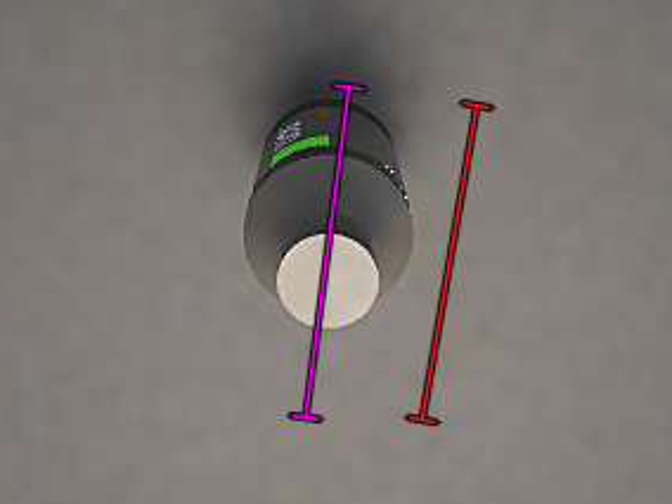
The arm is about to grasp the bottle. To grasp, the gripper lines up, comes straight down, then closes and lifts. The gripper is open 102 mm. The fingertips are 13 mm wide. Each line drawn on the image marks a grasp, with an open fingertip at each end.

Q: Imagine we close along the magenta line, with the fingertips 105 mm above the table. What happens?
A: It's held firmly, and lifts cleanly.
